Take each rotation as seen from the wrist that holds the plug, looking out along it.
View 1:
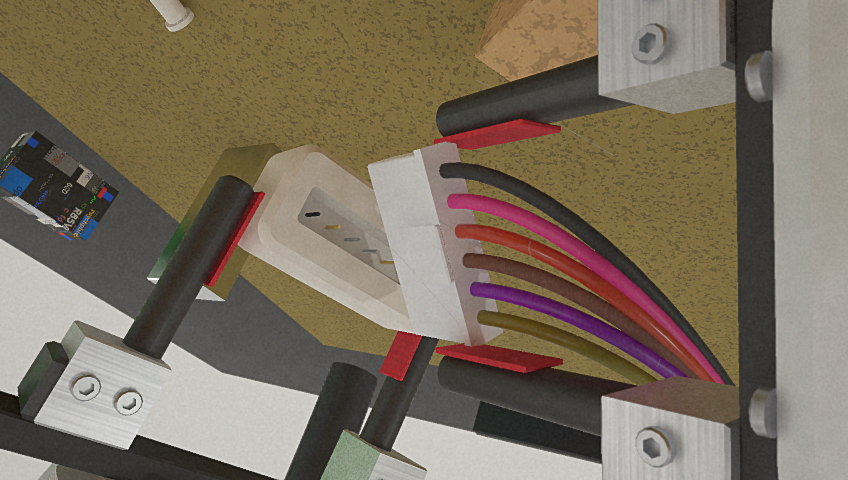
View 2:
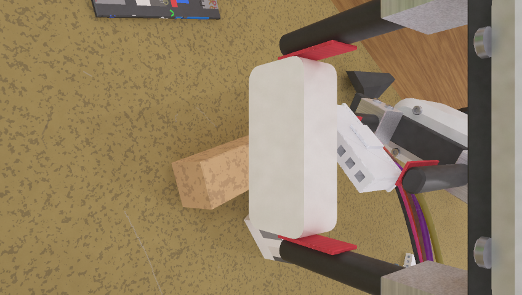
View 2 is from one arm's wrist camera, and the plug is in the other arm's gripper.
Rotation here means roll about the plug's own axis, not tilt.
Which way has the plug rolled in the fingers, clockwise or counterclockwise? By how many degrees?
18 degrees counterclockwise
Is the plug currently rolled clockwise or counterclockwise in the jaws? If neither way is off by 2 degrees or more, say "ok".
counterclockwise
